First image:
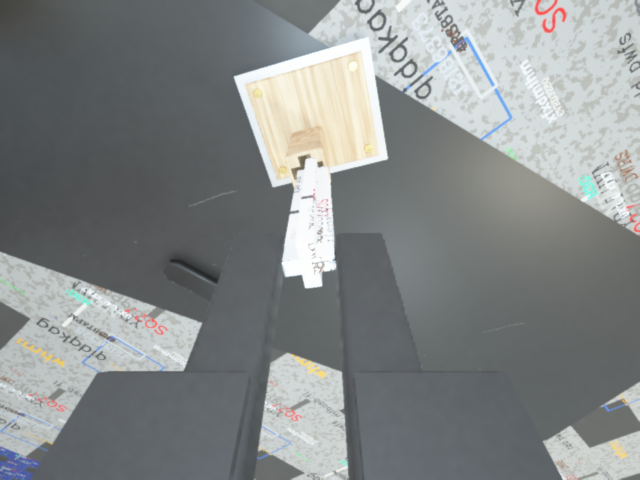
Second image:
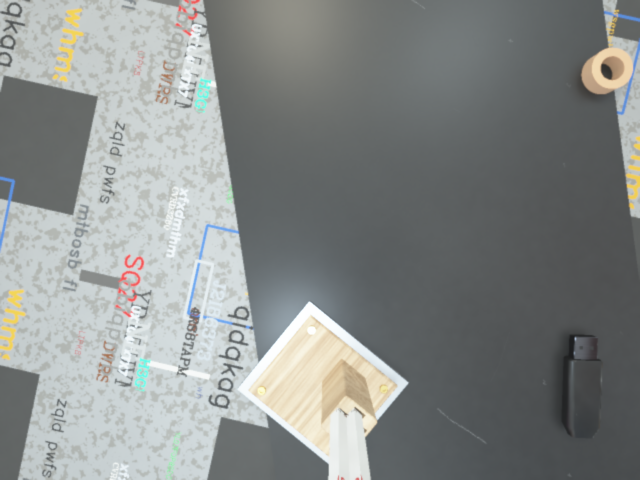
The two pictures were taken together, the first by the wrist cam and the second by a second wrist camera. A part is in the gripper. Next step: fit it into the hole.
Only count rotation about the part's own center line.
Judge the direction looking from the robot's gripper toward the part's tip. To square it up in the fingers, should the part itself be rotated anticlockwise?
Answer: no
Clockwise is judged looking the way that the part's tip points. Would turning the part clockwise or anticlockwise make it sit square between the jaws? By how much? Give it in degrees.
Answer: 9° clockwise
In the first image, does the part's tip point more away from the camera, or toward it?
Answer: away
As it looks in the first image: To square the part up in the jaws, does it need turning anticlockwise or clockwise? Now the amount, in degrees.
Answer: 9° clockwise
